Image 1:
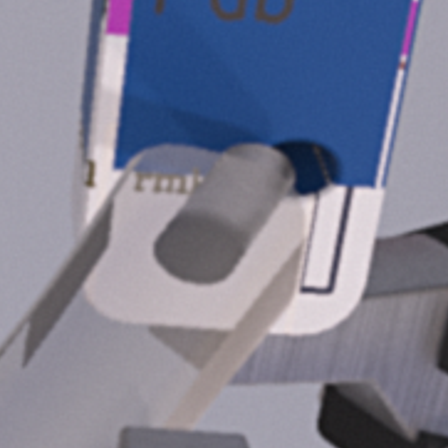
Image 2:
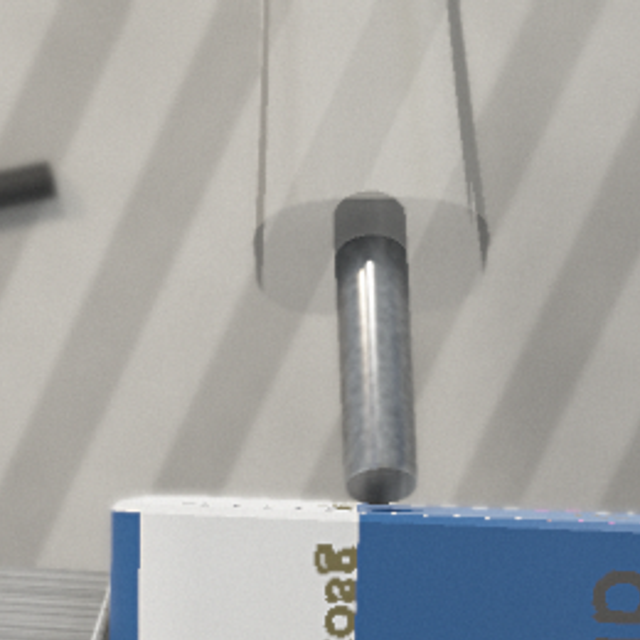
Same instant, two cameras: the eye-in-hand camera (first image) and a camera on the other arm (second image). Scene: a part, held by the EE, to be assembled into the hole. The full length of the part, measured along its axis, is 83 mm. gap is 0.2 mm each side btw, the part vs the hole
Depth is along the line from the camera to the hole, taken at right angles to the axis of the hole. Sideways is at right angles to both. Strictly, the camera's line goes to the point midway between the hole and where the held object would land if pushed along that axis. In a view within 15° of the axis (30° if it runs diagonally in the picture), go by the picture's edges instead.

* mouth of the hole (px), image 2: [376, 509]
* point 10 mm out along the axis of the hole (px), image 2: [382, 339]
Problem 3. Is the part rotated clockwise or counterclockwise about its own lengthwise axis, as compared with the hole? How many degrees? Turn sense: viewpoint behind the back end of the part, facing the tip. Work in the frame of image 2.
0.0°
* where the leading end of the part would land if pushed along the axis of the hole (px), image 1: [255, 164]
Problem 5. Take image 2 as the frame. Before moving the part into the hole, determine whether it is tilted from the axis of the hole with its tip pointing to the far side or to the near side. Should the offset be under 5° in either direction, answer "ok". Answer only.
near side
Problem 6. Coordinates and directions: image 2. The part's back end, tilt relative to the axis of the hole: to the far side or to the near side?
far side
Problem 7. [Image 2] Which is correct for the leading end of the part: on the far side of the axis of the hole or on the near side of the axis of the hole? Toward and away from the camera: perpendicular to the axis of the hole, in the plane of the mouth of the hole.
far side
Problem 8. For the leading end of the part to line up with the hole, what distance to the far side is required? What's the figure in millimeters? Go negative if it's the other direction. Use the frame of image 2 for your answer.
-4
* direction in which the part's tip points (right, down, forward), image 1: [0.40, -0.54, 0.74]
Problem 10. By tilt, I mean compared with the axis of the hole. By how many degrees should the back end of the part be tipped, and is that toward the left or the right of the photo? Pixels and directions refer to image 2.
4.3°, toward the right.
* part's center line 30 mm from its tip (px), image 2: [362, 53]
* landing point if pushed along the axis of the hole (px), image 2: [380, 508]
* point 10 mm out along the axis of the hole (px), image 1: [312, 214]
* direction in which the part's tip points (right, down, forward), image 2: [0.05, 0.97, -0.22]
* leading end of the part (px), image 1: [257, 169]
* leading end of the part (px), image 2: [381, 486]
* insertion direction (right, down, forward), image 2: [-0.04, 0.99, 0.15]
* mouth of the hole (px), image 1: [297, 170]
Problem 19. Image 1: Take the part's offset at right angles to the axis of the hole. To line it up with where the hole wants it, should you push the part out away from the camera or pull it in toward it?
Push out
